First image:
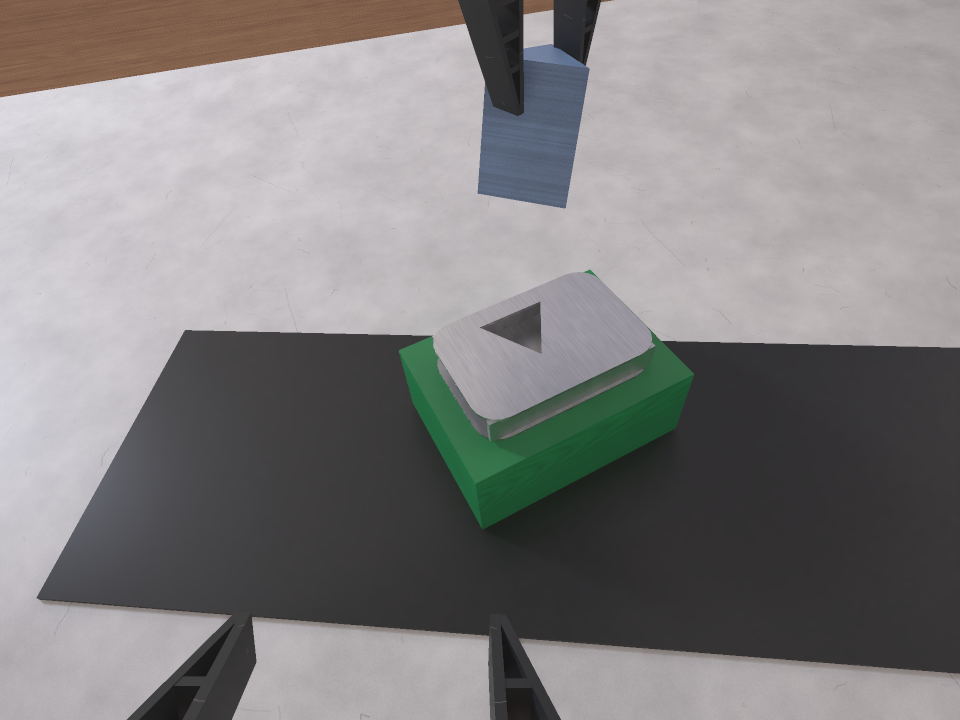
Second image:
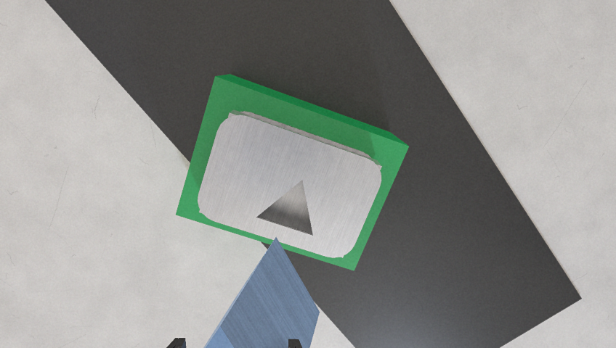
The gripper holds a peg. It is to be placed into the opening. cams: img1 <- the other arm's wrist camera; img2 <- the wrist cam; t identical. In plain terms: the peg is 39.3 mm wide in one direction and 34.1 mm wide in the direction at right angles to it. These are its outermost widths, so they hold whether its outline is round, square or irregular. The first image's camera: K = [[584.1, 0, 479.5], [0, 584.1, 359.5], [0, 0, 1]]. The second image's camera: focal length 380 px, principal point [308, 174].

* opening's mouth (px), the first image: [520, 327]
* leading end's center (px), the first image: [525, 191]
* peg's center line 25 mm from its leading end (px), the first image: [532, 134]
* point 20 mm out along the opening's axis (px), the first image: [519, 301]
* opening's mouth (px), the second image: [290, 211]
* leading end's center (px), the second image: [276, 283]
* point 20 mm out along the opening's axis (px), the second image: [289, 223]
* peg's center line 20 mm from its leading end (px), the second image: [261, 312]
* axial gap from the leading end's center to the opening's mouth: 88 mm
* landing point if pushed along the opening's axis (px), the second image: [283, 209]
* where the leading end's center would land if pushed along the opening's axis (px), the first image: [527, 323]
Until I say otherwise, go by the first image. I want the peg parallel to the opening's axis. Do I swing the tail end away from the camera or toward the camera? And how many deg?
toward, 11°
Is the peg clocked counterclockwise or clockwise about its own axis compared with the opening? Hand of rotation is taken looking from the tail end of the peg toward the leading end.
counterclockwise
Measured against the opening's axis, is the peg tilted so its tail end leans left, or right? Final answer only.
right
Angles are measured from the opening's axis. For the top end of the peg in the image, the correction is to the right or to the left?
left
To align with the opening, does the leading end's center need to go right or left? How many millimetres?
left, 4 mm
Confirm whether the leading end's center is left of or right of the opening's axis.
right
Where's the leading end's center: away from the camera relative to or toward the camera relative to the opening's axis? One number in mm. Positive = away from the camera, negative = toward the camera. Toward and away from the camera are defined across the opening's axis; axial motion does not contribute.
2
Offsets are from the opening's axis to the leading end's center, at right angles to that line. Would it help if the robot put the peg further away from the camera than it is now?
No
